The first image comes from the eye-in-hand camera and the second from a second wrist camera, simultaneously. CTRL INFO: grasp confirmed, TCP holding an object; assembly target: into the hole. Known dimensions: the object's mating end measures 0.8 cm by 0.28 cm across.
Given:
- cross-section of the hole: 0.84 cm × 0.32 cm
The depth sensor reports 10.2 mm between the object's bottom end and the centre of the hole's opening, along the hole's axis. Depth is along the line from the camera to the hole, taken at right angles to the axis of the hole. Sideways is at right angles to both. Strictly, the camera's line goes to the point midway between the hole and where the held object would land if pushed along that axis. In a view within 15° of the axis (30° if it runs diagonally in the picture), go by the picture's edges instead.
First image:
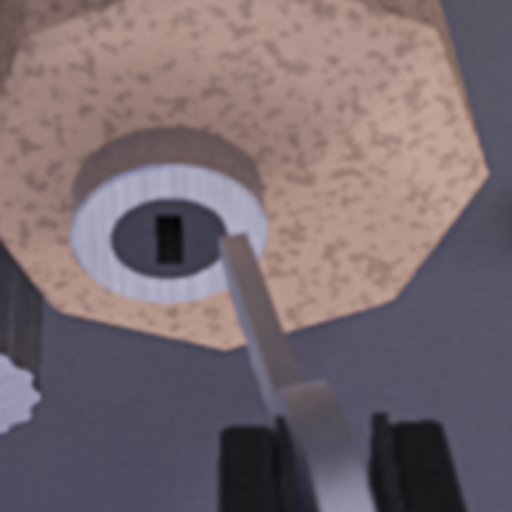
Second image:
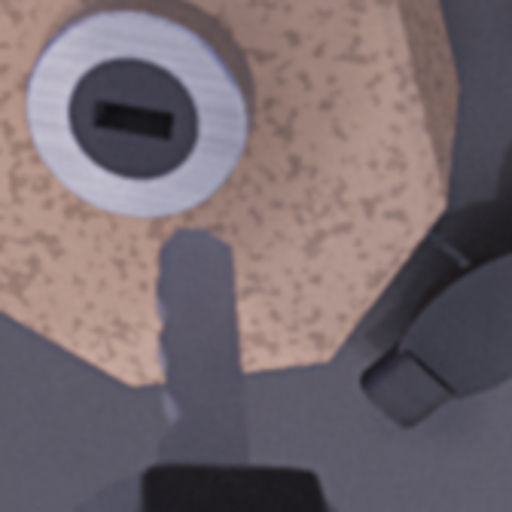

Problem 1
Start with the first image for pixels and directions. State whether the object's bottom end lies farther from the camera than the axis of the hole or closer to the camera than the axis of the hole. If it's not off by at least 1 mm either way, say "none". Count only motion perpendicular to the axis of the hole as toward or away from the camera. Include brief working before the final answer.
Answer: The first image: tip at (232, 250), hole at (169, 239)
The second image: tip at (190, 239), hole at (132, 119)
Let g be the gap along the axis, d the offset away from the first image's camera, and s the offset to the right in the first image
s ≈ 7.0 mm
In the first image it looks 1.4 mm out along the axis: 0.72 g + 0.69 d - 0.02 s = 1.4
In the second image it looks 10.6 mm across the axis (right is positive): -0.91 d + 0.41 s = 10.6
Solving: g = 10.3 mm, d = -8.5 mm
Final answer: Closer
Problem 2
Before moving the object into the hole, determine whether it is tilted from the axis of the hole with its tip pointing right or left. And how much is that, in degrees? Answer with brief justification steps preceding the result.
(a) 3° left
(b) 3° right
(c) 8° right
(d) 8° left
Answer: Tip at (232, 250)
30 mm back along its center line: (294, 427)
If it were straight, that would be at (251, 484)
The difference has a component of 44.3 px right
At about 10.9 px/mm, that's 44.3 / 10.9 = 4.1 mm
Its rear end leans asin(4.1 / 30) = 8° that way, so its tip points left
Final answer: d
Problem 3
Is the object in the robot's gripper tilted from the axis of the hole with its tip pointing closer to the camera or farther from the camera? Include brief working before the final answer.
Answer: Tip at (232, 250)
30 mm back along its center line: (294, 427)
If it were straight, that would be at (251, 484)
The difference has a component of 44.4 px closer to the camera
At about 6.16 px/mm, that's 44.4 / 6.16 = 7.2 mm
Its rear end leans asin(7.2 / 30) = 14° that way, so its tip points farther from the camera
Final answer: Farther
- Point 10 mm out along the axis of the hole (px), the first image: (171, 304)
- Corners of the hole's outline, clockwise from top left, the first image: (155, 215), (182, 214), (183, 263), (156, 264)
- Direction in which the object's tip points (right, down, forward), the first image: [-0.16, -0.57, 0.81]
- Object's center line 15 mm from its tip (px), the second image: (195, 341)
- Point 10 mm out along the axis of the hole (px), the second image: (108, 162)
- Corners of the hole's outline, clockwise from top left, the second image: (94, 98), (174, 113), (171, 140), (92, 126)
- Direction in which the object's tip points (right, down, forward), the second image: [0.04, -0.68, 0.73]
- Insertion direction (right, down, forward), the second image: [0.27, -0.55, 0.79]
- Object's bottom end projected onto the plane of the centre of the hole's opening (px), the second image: (210, 192)
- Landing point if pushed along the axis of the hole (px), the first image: (227, 184)
